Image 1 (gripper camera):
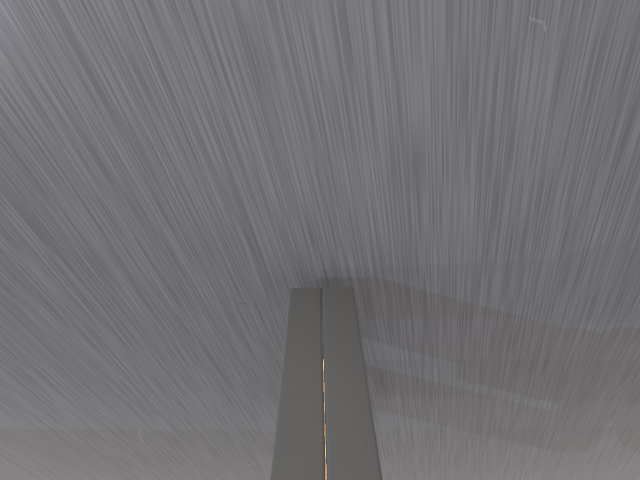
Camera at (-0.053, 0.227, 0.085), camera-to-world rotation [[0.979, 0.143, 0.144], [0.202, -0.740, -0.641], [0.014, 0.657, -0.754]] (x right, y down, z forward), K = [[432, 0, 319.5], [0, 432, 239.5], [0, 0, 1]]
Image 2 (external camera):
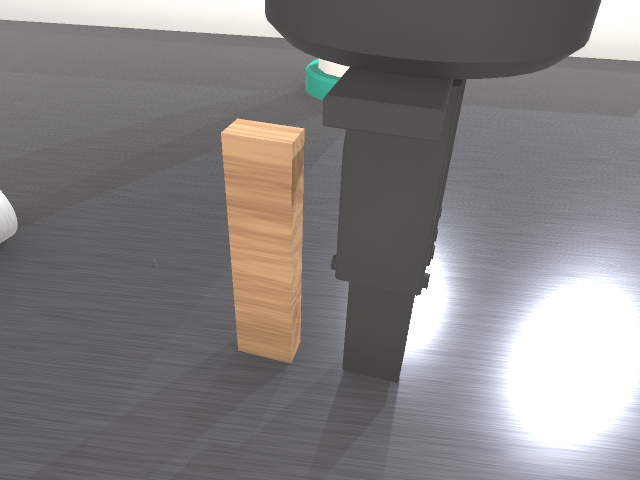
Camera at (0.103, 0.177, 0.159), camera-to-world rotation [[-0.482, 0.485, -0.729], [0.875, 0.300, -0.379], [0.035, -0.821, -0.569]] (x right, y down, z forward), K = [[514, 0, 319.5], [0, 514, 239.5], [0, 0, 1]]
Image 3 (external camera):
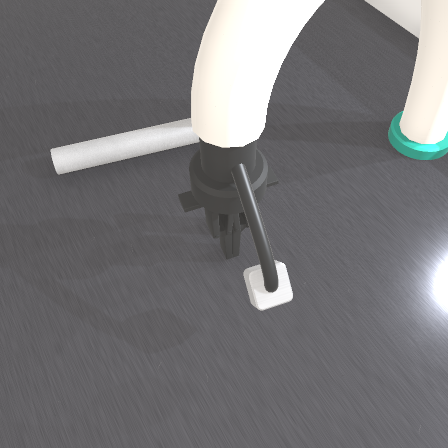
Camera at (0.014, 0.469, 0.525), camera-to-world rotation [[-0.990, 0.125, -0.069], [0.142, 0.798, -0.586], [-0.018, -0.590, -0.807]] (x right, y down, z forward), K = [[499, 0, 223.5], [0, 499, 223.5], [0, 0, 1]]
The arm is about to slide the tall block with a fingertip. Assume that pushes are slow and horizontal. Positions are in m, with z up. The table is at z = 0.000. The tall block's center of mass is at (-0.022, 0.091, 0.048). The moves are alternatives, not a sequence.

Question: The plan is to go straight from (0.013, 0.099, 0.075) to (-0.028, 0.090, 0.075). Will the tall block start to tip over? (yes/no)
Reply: yes

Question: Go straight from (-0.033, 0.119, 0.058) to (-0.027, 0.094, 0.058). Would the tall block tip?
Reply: Yes.
